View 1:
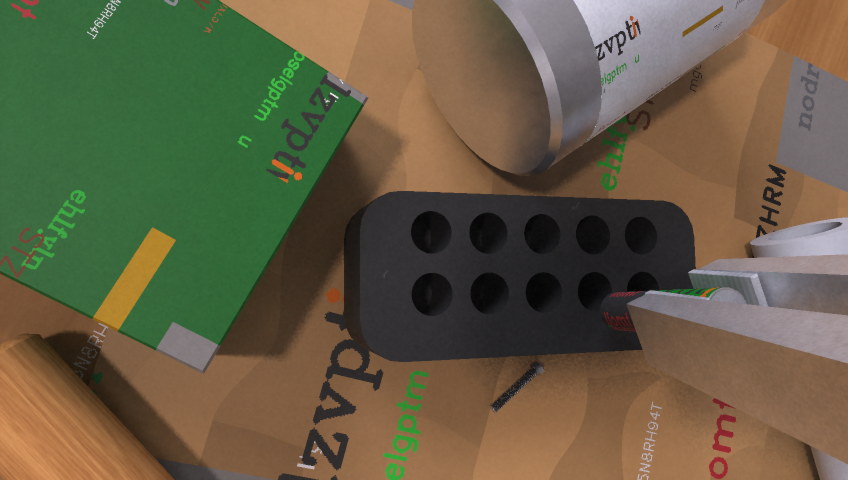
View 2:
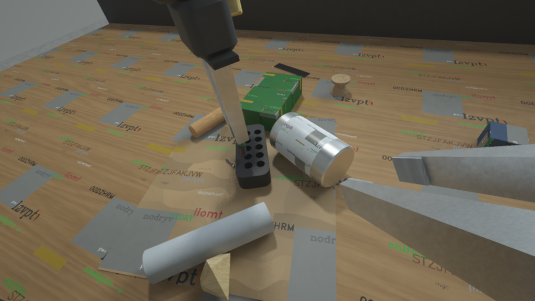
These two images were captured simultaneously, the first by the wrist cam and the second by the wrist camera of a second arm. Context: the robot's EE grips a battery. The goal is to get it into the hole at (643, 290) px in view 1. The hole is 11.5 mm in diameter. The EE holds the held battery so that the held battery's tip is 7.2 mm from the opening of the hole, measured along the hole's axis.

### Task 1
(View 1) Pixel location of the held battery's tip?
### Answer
(616, 311)
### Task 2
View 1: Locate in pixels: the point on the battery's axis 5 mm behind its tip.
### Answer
(626, 311)
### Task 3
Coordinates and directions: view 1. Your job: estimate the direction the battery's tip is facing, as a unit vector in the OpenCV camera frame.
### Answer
[-0.20, 0.11, 0.97]
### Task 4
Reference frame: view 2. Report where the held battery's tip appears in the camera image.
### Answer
(243, 154)
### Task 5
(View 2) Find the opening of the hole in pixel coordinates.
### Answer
(248, 165)
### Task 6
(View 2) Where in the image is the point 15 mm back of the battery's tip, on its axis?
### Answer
(241, 146)
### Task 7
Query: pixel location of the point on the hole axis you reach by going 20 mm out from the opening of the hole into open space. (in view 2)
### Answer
(245, 155)
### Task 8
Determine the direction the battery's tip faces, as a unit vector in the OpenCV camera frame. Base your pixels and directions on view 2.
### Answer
[0.08, 0.77, 0.63]
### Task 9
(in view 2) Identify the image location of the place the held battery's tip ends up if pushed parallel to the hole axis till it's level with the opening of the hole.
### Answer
(244, 158)
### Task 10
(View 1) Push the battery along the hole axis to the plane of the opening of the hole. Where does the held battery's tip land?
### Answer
(601, 310)
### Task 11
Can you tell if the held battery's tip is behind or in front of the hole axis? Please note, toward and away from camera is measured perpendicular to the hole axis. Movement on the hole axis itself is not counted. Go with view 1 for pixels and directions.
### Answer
In front
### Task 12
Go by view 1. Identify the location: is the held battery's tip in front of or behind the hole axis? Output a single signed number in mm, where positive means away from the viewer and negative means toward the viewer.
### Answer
-14.3
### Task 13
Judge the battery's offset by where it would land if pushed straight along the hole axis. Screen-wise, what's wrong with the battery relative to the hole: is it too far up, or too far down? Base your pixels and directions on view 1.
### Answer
It's too far down on the screen.
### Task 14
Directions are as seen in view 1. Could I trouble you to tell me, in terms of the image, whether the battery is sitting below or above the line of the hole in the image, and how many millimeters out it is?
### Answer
Below, 6.1 mm
